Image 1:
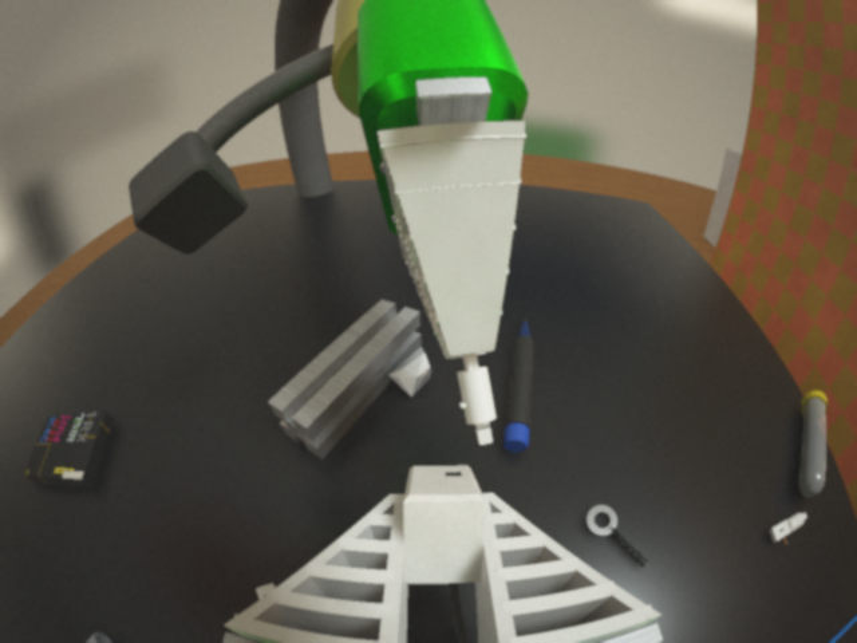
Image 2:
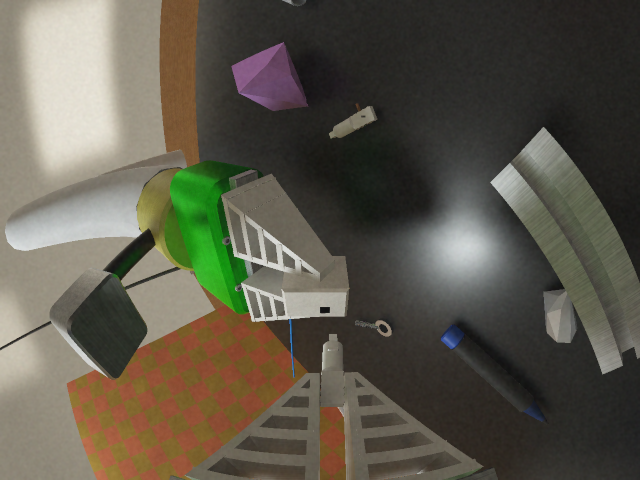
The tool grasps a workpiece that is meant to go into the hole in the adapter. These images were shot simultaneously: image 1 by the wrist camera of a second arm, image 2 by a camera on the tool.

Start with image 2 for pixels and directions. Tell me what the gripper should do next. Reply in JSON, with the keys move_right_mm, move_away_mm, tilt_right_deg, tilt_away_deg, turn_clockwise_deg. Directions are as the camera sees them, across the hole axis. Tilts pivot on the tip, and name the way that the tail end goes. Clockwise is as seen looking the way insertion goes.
{"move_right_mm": -3.3, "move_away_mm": -9.9, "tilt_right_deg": 2, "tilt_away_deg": 11, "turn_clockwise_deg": 0}
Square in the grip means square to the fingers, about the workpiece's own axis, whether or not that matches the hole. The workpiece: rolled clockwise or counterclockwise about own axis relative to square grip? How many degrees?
Hard to tell from this view: somewhere between 5° clockwise and 24° counterclockwise. I'd look again from closer, or from another side.
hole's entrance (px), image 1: (453, 474)
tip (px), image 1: (485, 442)
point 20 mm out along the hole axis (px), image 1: (453, 405)
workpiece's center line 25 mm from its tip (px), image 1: (470, 360)
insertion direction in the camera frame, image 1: [0.00, 0.99, -0.15]
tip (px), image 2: (333, 336)
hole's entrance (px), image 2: (325, 310)
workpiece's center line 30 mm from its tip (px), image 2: (332, 388)
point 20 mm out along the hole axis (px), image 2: (325, 345)
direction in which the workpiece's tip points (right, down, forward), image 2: [0.05, -0.38, 0.92]
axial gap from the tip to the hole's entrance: 8.5 mm
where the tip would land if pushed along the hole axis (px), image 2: (332, 322)
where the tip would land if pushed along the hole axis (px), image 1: (484, 469)
